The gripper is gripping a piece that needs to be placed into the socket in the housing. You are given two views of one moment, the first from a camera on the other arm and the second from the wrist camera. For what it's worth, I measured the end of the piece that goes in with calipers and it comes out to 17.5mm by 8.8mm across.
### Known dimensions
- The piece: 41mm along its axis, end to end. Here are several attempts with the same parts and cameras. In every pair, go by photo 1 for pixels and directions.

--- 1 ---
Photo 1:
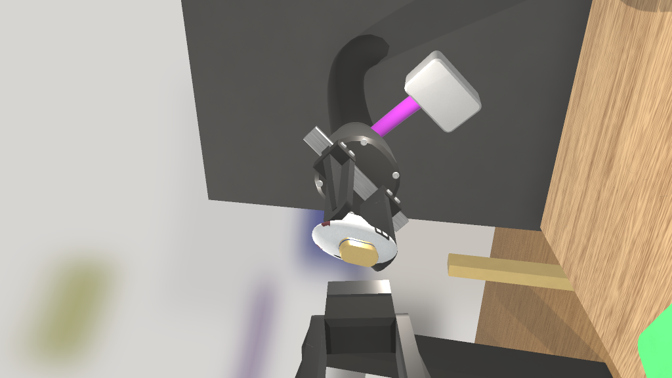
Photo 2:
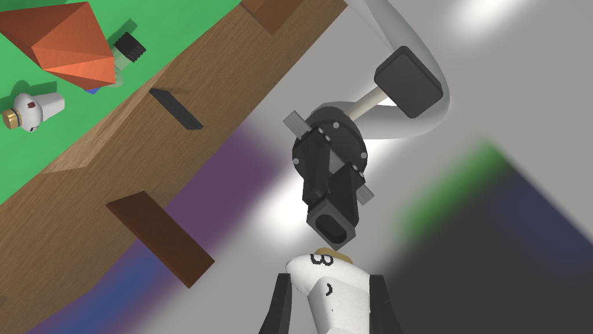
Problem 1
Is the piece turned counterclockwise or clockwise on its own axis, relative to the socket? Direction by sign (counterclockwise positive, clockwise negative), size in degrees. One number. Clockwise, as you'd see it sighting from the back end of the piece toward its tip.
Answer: +19
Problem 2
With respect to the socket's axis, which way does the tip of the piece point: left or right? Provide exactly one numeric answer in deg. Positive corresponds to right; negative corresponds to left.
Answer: +7
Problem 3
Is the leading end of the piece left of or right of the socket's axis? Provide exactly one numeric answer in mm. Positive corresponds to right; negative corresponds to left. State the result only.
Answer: +1.0
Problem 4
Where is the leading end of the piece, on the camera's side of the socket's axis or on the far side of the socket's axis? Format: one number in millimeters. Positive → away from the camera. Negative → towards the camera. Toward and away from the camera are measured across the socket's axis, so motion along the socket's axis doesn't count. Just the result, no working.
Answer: -1.4
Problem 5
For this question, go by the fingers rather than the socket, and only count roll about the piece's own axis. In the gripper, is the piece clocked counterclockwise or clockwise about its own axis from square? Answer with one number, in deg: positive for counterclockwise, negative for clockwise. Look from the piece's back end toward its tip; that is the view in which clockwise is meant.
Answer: -29
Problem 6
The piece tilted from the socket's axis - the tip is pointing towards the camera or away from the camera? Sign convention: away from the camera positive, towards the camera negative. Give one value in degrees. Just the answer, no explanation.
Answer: 0
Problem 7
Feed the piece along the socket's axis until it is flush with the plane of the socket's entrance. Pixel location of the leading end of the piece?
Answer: [361, 293]
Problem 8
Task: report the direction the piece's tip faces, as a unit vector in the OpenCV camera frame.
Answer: [0.09, 0.29, -0.95]

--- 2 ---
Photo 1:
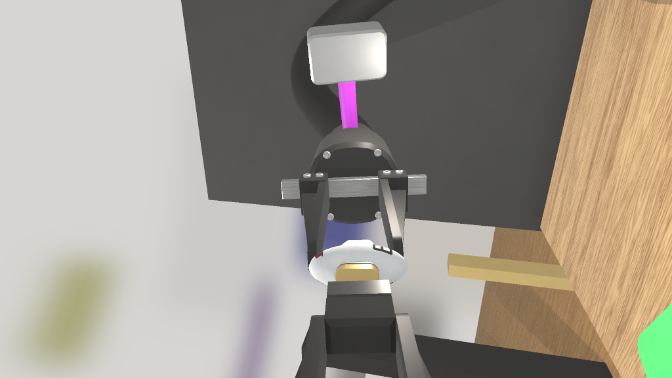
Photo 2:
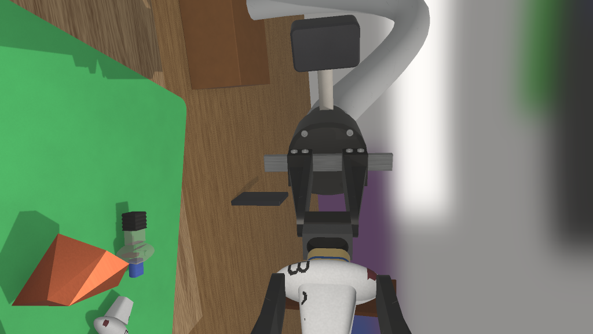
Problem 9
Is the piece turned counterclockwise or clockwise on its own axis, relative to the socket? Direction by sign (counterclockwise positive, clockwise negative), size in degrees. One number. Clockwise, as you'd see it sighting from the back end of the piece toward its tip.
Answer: 0
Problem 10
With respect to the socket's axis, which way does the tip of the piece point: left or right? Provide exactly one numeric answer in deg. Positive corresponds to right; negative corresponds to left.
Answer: -2
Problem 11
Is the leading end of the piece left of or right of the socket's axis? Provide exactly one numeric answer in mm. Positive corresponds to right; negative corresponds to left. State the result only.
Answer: -0.5
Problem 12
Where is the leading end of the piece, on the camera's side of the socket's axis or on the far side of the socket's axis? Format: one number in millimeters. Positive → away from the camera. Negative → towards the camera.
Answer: -1.7
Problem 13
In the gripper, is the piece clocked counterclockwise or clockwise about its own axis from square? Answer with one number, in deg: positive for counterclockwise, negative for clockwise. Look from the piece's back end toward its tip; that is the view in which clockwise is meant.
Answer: 0
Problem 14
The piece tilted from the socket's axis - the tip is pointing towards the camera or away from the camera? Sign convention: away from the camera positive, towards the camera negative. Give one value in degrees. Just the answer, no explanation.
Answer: -10
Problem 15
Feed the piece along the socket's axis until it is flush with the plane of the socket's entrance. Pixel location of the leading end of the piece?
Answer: [357, 292]
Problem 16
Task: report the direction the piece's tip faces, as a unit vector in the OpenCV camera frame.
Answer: [-0.07, 0.13, -0.99]

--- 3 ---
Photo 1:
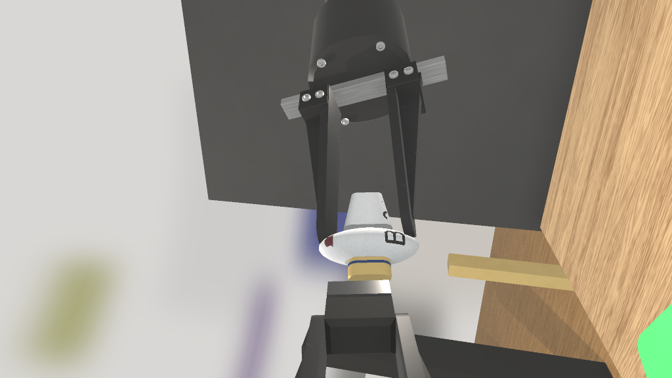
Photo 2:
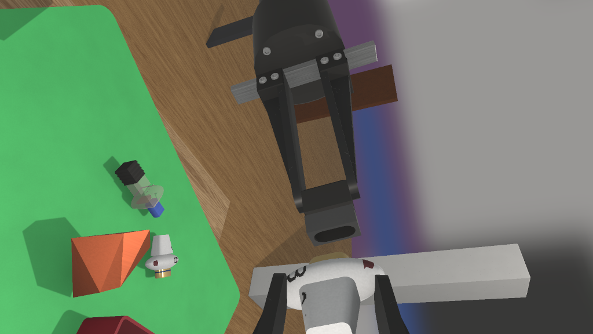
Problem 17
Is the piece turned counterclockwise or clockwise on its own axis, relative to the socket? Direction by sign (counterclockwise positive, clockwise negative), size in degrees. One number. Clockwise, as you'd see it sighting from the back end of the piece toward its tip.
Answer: 0
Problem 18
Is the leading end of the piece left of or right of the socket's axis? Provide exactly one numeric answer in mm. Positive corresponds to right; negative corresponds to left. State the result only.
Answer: +4.5
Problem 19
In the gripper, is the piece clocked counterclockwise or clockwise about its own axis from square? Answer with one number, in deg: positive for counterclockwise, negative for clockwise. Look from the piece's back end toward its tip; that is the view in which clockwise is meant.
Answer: +14
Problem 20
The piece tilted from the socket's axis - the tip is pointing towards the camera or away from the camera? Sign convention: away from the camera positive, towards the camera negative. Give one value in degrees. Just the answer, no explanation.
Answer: +33
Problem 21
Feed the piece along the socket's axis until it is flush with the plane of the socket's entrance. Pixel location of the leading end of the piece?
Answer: [371, 296]
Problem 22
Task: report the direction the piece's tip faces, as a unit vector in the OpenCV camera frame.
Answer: [-0.02, 0.77, -0.64]

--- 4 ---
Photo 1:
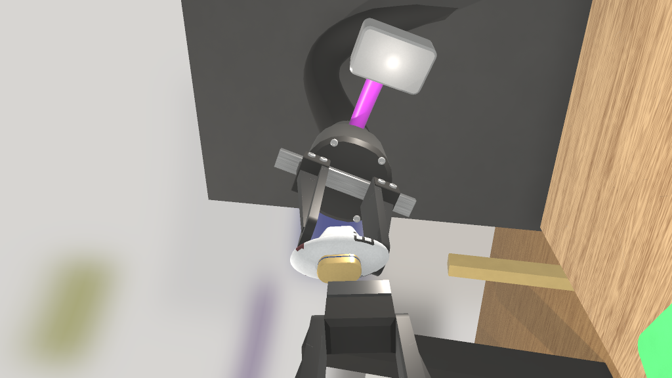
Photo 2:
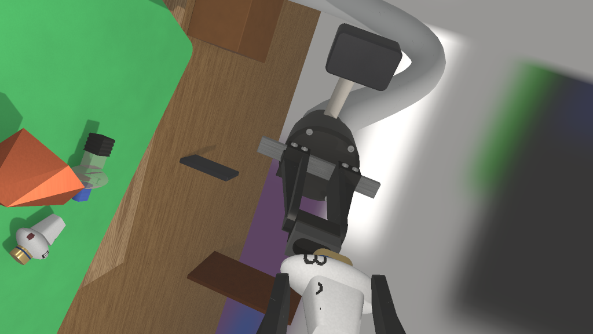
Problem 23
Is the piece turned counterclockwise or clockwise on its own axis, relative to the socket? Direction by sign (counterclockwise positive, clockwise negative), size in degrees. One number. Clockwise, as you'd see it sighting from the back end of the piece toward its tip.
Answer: -1
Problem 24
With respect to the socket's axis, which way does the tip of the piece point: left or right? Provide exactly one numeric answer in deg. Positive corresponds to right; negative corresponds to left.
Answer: +1
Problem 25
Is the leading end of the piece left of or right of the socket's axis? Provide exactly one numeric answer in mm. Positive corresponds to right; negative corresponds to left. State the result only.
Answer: -7.5
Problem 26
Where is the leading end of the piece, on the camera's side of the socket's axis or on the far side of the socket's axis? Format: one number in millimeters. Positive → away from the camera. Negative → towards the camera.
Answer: -4.5
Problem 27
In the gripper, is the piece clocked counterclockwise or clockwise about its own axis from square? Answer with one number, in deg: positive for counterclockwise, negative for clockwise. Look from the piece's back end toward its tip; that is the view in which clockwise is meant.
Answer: -25
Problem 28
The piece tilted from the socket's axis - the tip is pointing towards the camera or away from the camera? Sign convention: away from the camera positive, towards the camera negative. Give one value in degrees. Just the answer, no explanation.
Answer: -3
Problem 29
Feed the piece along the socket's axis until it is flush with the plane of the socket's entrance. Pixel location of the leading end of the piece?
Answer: [338, 285]
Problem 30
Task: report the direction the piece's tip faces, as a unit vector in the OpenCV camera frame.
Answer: [-0.02, 0.24, -0.97]
